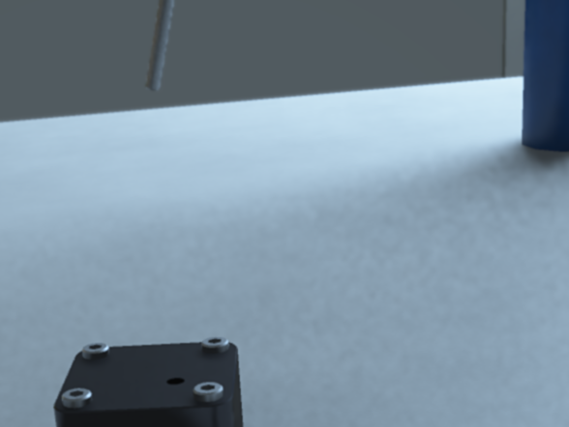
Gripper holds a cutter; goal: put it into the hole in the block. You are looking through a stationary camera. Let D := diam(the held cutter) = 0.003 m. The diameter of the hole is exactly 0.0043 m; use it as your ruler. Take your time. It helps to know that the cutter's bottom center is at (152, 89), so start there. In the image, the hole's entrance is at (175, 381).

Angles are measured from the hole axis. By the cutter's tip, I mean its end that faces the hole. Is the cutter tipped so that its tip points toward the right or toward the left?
Its tip points toward the left.
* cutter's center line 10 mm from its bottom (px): (160, 39)
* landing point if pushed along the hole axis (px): (180, 395)
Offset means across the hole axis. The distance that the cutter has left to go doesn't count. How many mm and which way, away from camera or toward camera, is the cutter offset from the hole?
8.6 mm toward the camera.
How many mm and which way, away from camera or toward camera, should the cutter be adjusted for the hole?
8.6 mm away from the camera.
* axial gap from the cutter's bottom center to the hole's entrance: 67.8 mm
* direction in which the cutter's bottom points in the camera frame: [-0.17, 0.88, 0.44]
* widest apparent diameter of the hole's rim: 19 px
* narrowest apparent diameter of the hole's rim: 7 px
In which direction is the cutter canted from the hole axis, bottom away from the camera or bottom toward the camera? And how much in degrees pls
away, 5°
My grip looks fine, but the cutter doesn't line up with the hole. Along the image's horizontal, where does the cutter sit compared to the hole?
To the right of it.
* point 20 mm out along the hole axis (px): (167, 299)
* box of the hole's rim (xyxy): [166, 377, 184, 384]
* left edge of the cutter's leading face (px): (144, 87)
